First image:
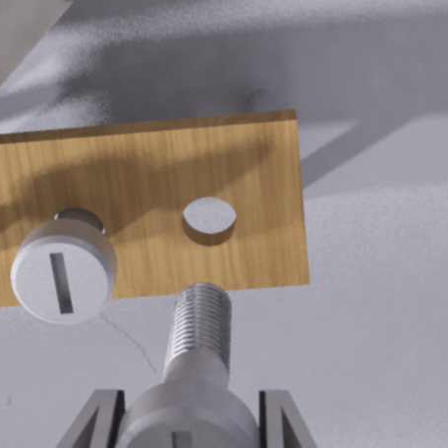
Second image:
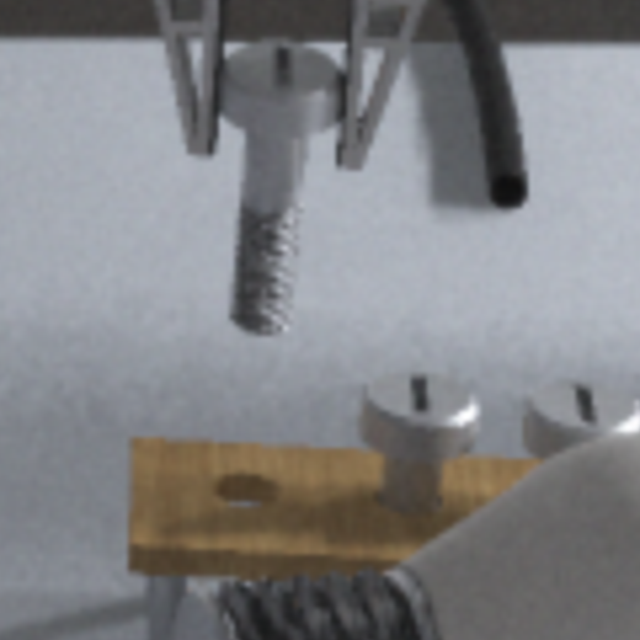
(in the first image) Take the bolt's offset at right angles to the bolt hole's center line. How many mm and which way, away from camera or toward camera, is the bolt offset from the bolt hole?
1 mm toward the camera.

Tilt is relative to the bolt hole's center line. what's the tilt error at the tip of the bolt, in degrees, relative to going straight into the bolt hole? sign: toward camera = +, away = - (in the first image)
-7°
